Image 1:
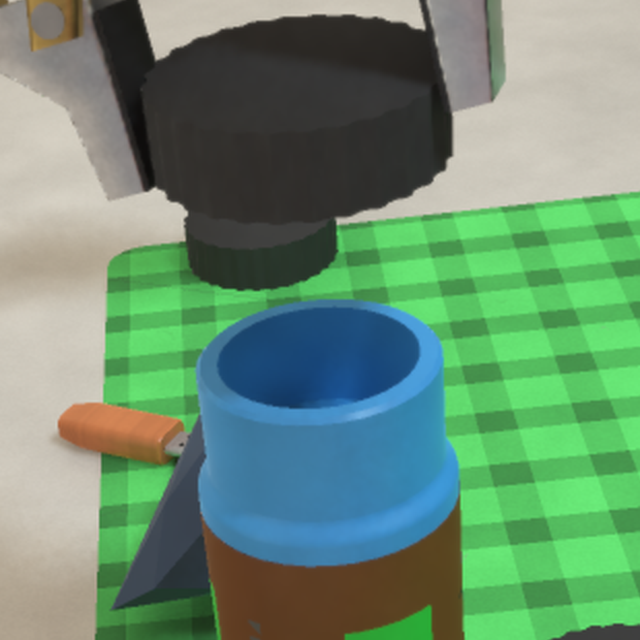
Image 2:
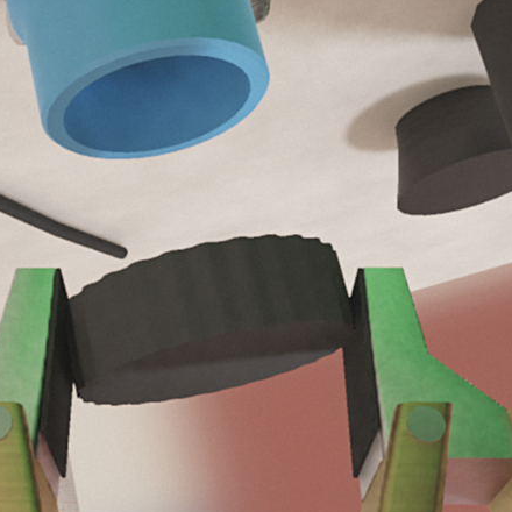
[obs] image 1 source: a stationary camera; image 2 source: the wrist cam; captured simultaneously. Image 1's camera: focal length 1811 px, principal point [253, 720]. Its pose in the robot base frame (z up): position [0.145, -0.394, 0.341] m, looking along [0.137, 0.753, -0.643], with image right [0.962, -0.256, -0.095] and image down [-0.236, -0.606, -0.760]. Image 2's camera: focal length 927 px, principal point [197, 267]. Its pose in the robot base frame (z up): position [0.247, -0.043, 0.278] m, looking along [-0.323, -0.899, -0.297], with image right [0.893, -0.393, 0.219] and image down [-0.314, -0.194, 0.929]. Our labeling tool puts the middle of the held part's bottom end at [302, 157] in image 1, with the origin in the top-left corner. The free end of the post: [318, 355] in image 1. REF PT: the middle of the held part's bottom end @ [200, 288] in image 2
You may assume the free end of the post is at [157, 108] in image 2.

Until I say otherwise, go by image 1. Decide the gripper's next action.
It's lined up and straight, so push it straight on.
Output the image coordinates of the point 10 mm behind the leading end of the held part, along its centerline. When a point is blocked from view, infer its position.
[296, 84]
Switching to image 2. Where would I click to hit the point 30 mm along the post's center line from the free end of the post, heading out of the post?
[200, 288]
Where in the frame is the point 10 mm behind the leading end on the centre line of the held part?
[215, 354]
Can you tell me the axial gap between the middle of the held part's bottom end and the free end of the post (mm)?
30 mm
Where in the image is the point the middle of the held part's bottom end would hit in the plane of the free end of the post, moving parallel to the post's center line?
[157, 107]
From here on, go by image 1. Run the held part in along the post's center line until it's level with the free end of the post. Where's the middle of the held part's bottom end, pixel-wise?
[318, 355]
